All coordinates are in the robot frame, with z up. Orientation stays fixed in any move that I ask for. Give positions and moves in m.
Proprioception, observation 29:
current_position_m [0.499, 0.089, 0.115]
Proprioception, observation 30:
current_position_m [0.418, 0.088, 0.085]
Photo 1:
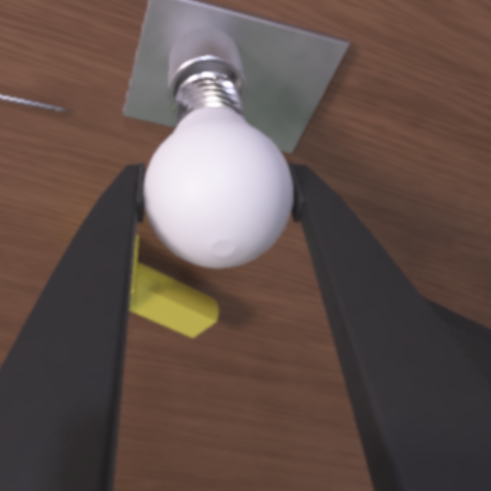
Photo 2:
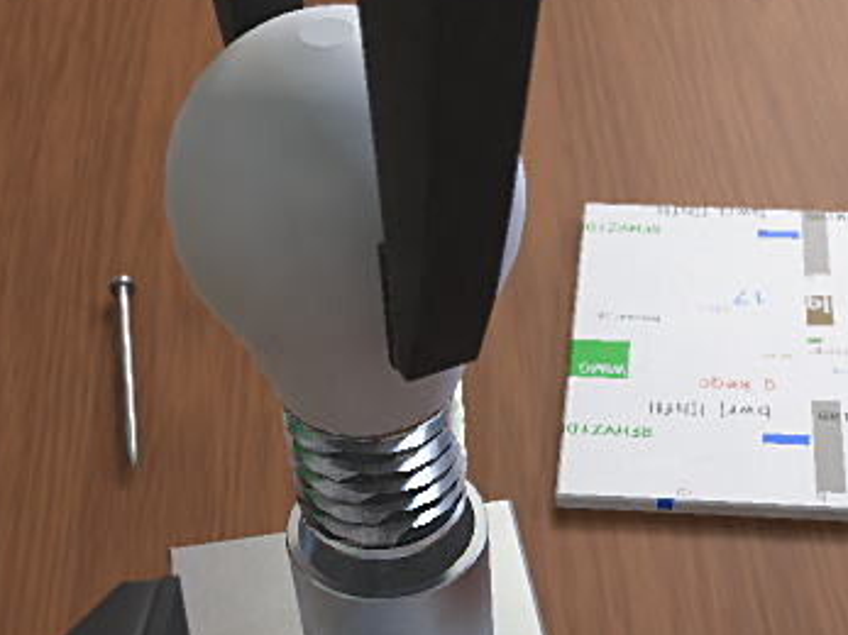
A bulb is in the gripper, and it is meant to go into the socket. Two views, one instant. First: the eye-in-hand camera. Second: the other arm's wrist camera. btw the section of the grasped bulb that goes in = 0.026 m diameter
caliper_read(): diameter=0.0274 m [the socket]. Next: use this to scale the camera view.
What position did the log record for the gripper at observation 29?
[0.499, 0.089, 0.115]
